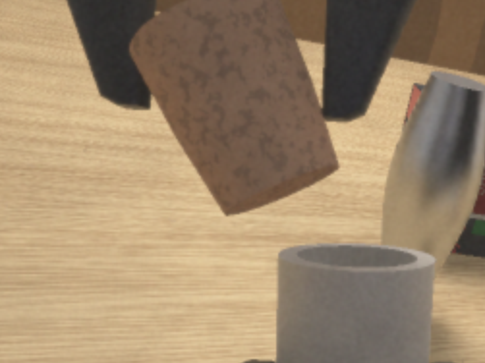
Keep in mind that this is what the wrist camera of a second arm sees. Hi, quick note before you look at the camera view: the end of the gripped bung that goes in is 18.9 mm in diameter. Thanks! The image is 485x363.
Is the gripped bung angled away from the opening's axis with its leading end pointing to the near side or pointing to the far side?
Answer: near side

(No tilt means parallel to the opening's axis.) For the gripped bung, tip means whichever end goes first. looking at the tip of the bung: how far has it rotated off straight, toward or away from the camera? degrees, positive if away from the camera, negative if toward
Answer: -10°

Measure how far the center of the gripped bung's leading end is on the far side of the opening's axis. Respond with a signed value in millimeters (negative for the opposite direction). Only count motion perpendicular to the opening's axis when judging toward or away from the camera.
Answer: -15

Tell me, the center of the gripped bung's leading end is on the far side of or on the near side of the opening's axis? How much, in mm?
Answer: 15 mm to the near side
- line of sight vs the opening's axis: 80 deg
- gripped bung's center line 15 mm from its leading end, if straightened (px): [285, 73]
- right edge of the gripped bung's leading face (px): [339, 166]
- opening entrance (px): [358, 255]
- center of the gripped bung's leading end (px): [283, 190]
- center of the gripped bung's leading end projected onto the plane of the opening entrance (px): [281, 273]

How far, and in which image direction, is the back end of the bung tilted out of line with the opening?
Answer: 26° to the left

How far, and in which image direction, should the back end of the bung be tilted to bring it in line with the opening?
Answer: 26° to the right
